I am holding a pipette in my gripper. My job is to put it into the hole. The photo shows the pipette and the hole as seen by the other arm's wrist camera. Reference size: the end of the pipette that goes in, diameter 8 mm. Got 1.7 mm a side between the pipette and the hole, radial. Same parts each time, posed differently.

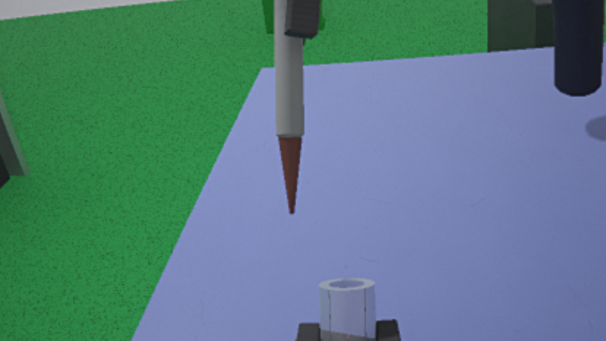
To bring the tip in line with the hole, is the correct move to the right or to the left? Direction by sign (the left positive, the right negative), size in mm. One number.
-16.5

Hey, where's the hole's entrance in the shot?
[346, 284]

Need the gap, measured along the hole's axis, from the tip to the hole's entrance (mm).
23.1 mm

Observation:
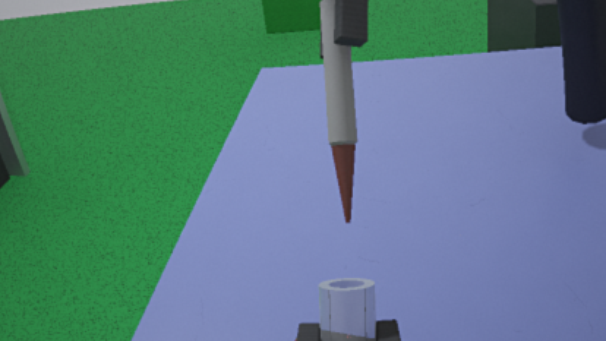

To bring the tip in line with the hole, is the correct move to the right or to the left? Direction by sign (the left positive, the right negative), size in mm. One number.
+1.2

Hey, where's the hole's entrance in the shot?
[346, 284]

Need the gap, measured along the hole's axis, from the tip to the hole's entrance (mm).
19.7 mm

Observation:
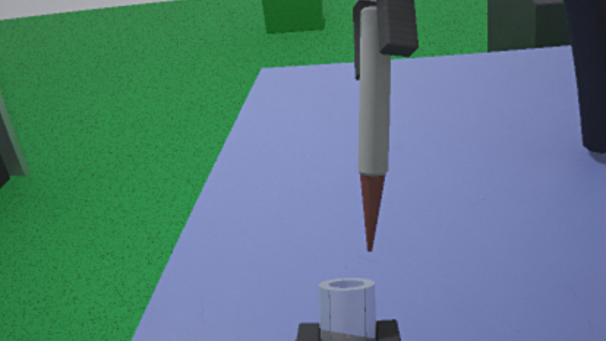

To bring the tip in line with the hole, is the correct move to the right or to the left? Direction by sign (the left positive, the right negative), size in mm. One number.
+7.5

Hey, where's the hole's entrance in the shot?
[346, 284]

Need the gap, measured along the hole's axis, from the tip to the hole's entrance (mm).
10.6 mm

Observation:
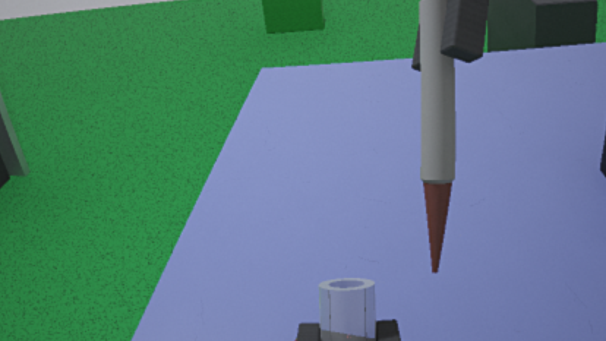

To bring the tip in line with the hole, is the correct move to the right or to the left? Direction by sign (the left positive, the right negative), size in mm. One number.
+25.7

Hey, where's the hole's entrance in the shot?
[346, 284]

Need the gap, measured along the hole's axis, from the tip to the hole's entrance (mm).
7.0 mm

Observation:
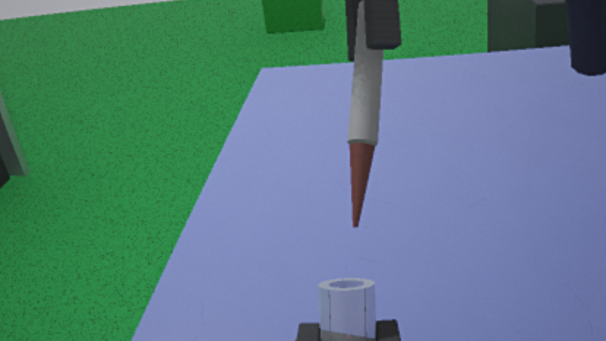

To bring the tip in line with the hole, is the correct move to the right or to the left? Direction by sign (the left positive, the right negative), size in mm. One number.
+3.2

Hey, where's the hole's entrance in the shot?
[346, 284]

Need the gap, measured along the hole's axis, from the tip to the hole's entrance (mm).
19.7 mm

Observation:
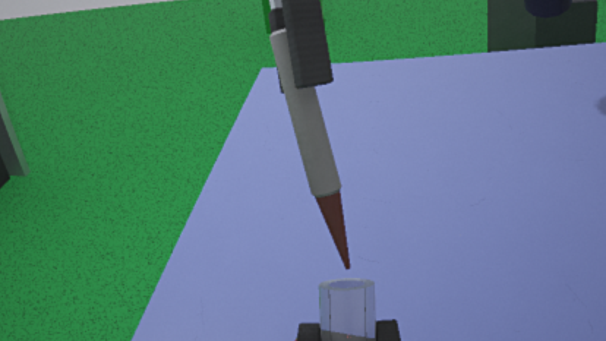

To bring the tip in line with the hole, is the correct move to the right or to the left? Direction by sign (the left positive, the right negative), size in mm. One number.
+0.7

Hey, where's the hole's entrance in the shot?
[346, 284]

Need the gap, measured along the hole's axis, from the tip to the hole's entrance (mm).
5.8 mm

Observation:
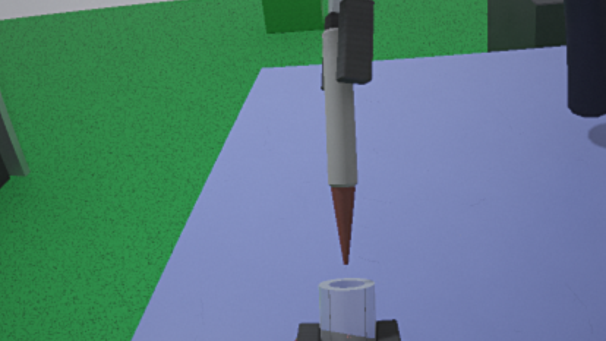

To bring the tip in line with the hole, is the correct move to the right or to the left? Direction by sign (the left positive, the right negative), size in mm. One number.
0.0

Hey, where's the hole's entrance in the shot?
[346, 284]

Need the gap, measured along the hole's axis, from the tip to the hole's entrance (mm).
6.5 mm

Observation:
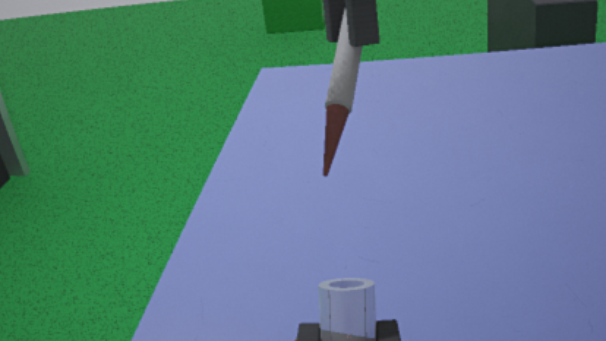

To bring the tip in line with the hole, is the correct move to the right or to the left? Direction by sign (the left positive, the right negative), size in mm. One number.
-5.4

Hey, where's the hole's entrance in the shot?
[346, 284]

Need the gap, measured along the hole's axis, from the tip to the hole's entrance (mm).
35.4 mm
